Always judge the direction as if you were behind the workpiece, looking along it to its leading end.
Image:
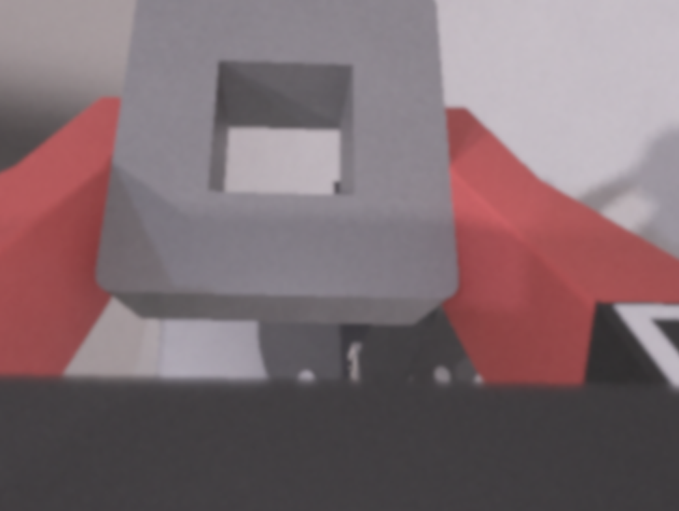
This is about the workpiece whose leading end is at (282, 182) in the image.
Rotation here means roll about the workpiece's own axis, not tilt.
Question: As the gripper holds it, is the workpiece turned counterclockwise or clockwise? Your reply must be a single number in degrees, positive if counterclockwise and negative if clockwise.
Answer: 0
